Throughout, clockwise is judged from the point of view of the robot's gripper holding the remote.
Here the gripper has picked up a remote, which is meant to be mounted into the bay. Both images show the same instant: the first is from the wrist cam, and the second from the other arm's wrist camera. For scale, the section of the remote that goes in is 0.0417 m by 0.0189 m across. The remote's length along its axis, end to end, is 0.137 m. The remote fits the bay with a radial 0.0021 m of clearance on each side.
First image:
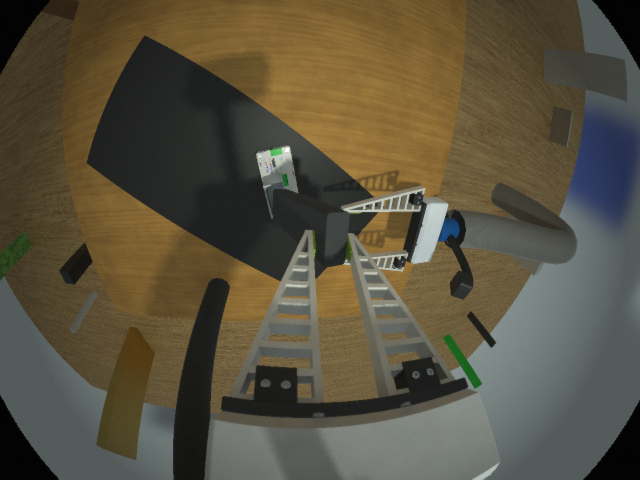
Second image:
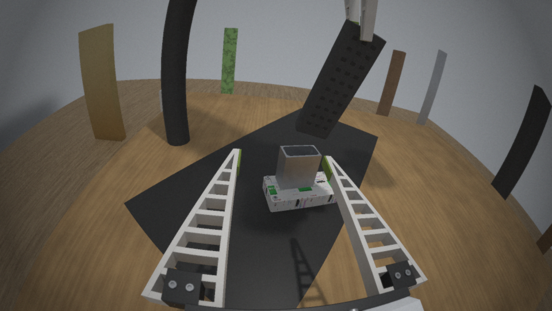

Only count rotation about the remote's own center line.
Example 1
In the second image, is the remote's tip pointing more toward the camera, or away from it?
Away
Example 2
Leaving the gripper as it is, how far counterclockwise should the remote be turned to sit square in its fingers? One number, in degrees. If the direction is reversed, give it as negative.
-3
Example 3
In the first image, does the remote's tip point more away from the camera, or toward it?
Away
